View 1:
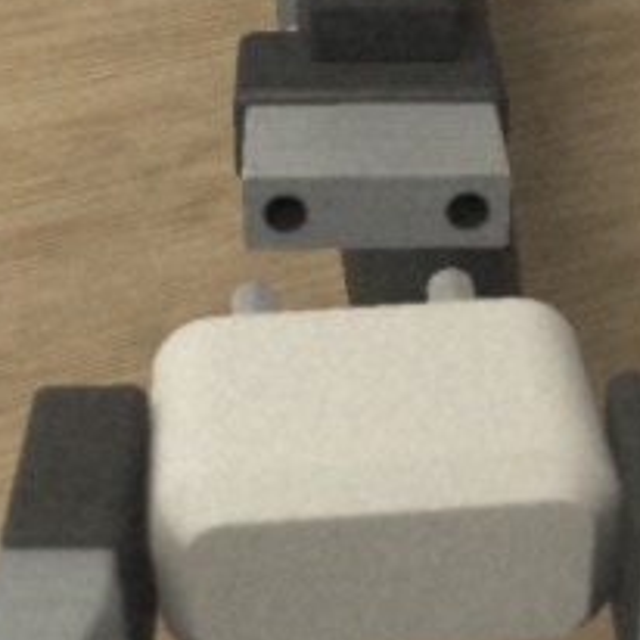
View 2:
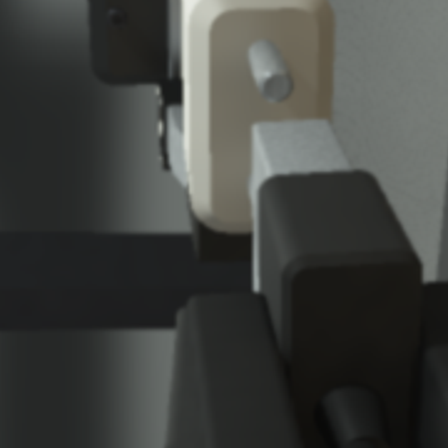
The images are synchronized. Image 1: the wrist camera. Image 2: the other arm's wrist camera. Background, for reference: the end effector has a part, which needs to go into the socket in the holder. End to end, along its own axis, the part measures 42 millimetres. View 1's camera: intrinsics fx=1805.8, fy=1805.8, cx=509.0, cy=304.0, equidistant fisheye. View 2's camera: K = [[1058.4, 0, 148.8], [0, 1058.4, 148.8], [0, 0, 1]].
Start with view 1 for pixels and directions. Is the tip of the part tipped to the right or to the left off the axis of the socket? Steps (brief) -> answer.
Tip at (352, 290)
30 mm back along its center line: (378, 489)
If it were straight, that would be at (362, 484)
The difference has a component of 16.2 px to the right
At about 11.96 px/mm, that's 16.2 / 11.96 = 1.4 mm
Its back end leans asin(1.4 / 30) = 3° that way, so its tip points to the left
So: Left
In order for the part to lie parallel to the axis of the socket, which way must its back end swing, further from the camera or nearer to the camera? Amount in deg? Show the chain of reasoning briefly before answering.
If it were straight, the part would be seen about 33° from end-on
It's seen about 34° from end-on
Its back end leans 34 - 33 = 1° further from the camera, so its tip points nearer to the camera
So: Nearer, 1°
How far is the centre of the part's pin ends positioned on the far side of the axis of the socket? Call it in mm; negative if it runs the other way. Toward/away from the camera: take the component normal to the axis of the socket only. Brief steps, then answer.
View 1: tip at (352, 290), socket at (376, 212)
View 2: tip at (275, 158), socket at (291, 232)
Let g be the gap along the axis, d the offset away from view 1's camera, and s the offset to the right in view 1
s ≈ -2.9 mm
In view 1 it looks 7.4 mm out along the axis: 0.5 g + 0.86 d + 0.01 s = 7.4
In view 2 it looks 9.5 mm out along the axis: 0.48 g - 0.29 d - 0.83 s = 9.5
Solving: g = 14.8 mm, d = 0.0 mm
So: 0.0
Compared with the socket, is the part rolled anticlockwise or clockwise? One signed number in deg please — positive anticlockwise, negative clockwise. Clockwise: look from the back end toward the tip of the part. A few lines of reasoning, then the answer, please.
Across its tip, its midline runs from (233, 298) to (470, 283)
Matched to the socket, that would run from (232, 295) to (470, 285)
So it's rolled about 1° anticlockwise
So: 1
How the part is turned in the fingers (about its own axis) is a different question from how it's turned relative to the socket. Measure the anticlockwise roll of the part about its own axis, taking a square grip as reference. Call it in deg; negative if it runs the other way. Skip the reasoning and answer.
0
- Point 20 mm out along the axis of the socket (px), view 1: (384, 318)
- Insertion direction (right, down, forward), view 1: [-0.10, -0.55, 0.83]
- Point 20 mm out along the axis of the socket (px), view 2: (268, 162)
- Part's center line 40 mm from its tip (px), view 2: (246, 70)
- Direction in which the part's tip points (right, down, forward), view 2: [0.01, 0.35, -0.94]
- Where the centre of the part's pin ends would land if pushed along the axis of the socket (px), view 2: (293, 209)
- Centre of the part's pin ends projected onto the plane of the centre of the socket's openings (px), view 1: (348, 214)
